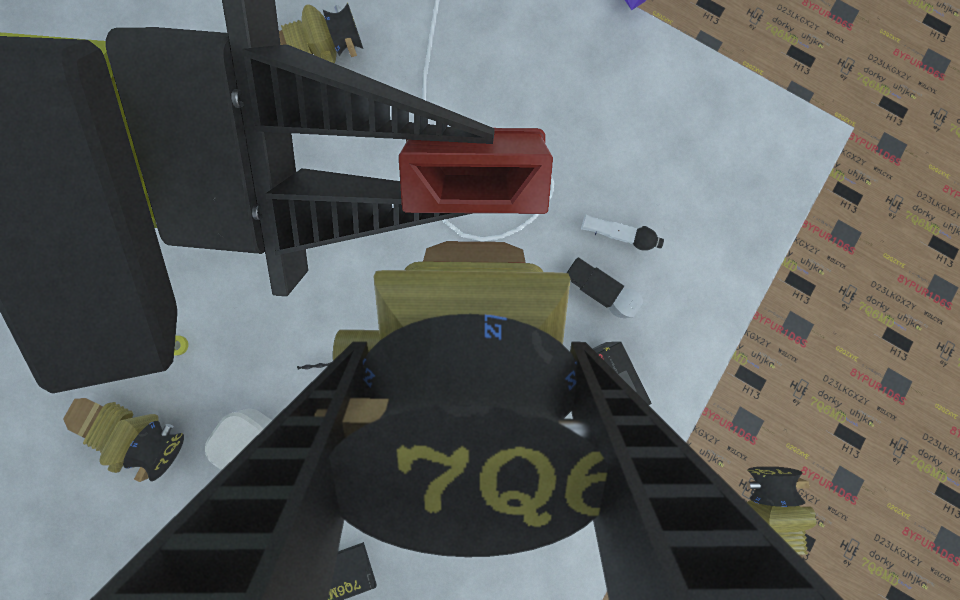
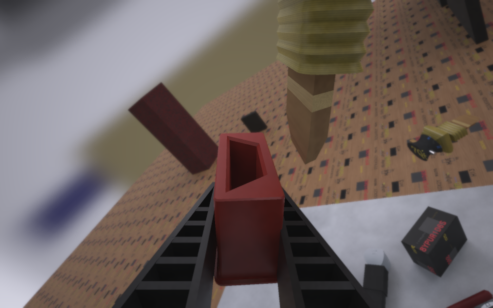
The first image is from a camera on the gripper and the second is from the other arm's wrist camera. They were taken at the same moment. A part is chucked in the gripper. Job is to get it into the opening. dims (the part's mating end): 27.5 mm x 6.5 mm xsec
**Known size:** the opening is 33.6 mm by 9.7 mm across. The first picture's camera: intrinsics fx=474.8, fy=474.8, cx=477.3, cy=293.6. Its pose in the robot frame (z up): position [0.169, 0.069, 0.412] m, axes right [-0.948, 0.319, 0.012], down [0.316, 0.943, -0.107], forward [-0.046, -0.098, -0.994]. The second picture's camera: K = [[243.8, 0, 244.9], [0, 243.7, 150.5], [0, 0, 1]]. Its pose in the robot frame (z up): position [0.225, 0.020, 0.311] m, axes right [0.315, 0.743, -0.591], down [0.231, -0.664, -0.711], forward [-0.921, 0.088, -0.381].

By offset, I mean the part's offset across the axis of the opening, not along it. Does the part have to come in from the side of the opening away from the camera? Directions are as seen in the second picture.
Yes
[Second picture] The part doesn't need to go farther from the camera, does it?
No, it doesn't.
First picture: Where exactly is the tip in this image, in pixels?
(475, 247)
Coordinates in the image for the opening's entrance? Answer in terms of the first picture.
(475, 184)
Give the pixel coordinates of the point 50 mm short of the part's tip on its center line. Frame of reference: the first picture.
(471, 339)
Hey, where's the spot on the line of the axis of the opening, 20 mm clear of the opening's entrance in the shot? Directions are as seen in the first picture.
(475, 208)
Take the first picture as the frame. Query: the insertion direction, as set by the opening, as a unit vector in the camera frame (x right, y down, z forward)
[0.00, -0.50, 0.87]
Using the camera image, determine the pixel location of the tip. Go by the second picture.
(303, 150)
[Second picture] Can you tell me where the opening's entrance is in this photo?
(244, 157)
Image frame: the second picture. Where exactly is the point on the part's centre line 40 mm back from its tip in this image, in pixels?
(316, 6)
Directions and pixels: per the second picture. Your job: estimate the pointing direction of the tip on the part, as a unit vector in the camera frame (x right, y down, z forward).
[0.03, 0.89, 0.45]
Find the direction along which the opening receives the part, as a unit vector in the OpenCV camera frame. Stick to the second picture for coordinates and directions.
[0.00, 0.90, 0.44]
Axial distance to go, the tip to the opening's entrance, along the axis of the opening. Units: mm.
1.7 mm
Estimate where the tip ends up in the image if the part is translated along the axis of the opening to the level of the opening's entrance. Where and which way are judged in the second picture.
(303, 155)
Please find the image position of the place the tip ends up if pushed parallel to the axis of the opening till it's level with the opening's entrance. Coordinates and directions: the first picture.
(475, 245)
